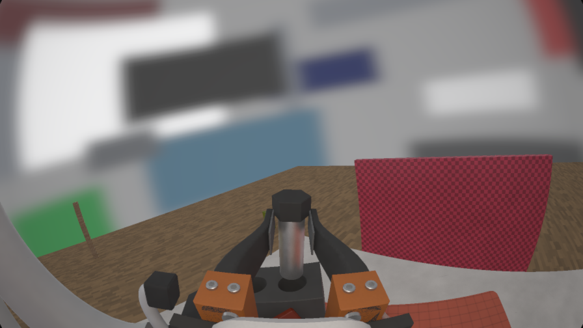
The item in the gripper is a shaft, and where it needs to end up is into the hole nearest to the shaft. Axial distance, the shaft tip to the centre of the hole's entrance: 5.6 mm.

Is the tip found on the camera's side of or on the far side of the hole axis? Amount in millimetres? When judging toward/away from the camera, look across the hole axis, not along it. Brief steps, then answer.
Tip at (291, 271), hole at (292, 282)
Gap along the axis ≈ 5.6 mm
Pushed straight in, it lands at (292, 277)
Its miss has a component of 5.4 px away from the camera
Scale that way ≈ 0.7 px/mm
Offset = 5.4 / 0.7 = 7.7 mm
Answer: far side, 7.7 mm
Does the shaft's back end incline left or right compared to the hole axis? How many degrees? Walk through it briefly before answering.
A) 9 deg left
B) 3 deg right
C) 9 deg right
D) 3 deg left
Tip at (291, 271)
50 mm back along its center line: (291, 220)
If it were straight, that would be at (279, 216)
The difference has a component of 10.6 px right
At about 1.4 px/mm, that's 10.6 / 1.4 = 7.6 mm
Its back end leans asin(7.6 / 50) = 9° that way, so its tip points left
Answer: C
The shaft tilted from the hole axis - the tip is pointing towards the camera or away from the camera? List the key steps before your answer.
Tip at (291, 271)
50 mm back along its center line: (291, 220)
If it were straight, that would be at (279, 216)
The difference has a component of 4.1 px towards the camera
At about 0.47 px/mm, that's 4.1 / 0.47 = 8.7 mm
Its back end leans asin(8.7 / 50) = 10° that way, so its tip points away from the camera
Answer: away
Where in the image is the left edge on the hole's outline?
(277, 285)
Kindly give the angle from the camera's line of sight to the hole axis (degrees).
53 deg
